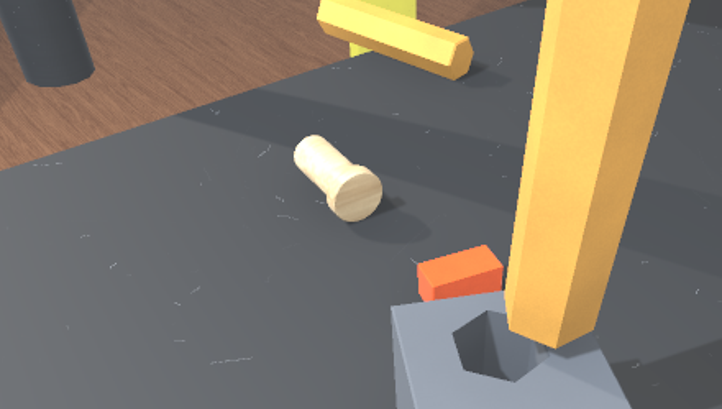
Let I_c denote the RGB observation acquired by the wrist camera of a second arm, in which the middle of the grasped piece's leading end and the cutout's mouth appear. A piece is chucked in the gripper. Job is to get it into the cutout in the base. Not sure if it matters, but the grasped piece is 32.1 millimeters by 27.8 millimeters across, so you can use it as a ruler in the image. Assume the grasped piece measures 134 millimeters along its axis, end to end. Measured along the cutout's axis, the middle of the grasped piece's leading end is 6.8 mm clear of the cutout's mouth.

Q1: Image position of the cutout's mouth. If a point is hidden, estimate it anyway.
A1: (500, 344)
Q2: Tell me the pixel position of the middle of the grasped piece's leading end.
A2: (547, 314)
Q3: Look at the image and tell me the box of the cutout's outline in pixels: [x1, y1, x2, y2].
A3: [453, 311, 548, 381]
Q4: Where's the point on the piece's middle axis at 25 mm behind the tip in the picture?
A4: (559, 258)
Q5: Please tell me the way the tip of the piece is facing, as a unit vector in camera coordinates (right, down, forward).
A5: [-0.08, 0.69, 0.72]
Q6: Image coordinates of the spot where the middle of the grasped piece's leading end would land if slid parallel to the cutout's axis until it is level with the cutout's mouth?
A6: (545, 328)
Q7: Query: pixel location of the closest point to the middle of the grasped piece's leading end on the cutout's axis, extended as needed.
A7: (501, 329)
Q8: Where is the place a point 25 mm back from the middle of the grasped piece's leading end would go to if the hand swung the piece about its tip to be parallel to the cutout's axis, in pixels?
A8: (556, 256)
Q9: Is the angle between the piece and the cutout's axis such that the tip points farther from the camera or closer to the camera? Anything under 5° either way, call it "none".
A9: none
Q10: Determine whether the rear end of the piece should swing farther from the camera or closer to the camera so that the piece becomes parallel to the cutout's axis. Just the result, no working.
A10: farther
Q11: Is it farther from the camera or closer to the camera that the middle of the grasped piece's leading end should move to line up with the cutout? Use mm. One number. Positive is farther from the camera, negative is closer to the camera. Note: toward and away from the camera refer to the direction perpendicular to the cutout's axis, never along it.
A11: -10.0
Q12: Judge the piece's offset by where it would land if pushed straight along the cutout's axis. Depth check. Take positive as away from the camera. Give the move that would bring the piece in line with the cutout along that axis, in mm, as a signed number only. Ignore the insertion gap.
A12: -10.0
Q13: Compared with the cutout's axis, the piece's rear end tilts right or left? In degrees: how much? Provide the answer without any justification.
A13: 2° right
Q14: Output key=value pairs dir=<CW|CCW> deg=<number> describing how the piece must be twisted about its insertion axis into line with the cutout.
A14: dir=CCW deg=10
